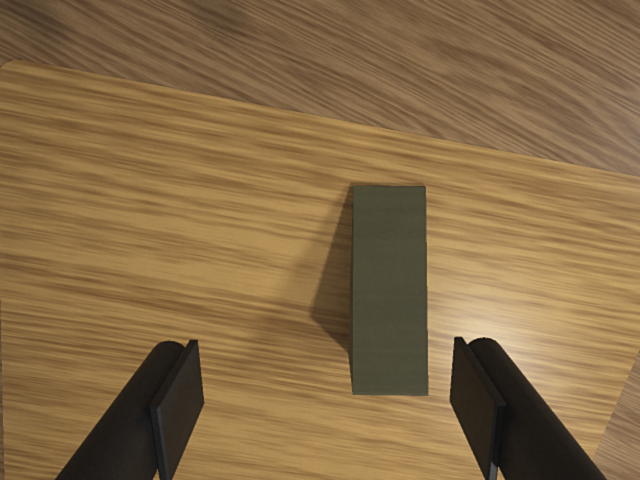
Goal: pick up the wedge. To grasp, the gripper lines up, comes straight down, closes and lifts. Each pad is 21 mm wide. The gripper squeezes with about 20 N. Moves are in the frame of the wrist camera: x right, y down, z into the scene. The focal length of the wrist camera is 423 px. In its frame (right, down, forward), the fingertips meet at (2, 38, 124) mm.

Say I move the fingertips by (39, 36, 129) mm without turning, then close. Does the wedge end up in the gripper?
Yes.

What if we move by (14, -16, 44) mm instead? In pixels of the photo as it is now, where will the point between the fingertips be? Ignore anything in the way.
(358, 295)

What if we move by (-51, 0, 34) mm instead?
(187, 342)
